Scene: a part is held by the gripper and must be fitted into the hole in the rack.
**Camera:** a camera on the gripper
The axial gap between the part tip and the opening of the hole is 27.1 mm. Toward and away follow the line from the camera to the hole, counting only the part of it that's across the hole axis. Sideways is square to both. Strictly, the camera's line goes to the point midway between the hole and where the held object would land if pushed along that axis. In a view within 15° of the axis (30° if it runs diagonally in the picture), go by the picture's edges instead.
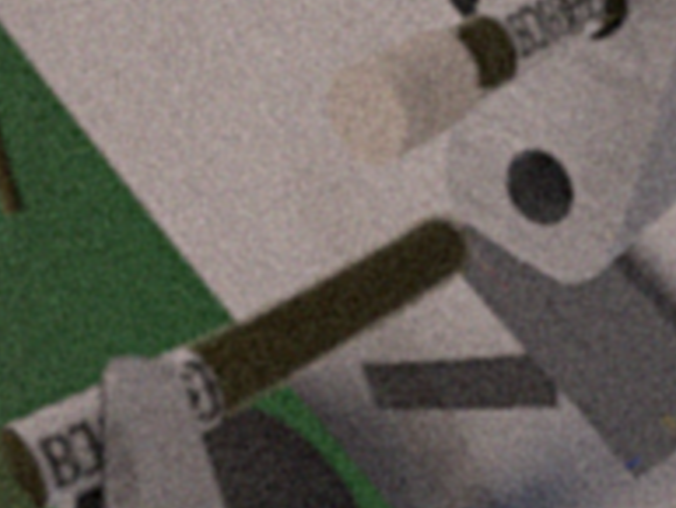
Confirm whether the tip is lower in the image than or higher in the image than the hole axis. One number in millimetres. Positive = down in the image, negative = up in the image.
-1
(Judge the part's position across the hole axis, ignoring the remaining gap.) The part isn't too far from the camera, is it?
No, it isn't.
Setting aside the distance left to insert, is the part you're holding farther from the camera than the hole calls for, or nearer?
Nearer
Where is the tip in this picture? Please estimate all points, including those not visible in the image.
(448, 242)
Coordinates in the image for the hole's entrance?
(538, 187)
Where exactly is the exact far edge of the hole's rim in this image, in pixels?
(513, 205)
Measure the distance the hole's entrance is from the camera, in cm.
16.9 cm
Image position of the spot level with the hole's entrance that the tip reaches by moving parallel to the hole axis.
(556, 167)
